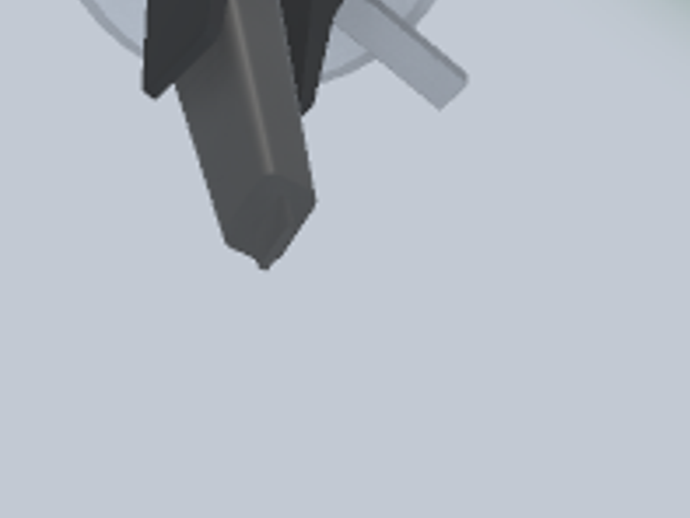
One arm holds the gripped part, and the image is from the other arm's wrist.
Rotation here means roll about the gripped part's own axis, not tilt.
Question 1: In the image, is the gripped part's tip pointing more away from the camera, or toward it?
toward
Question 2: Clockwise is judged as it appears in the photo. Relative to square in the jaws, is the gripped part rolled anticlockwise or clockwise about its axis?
anticlockwise
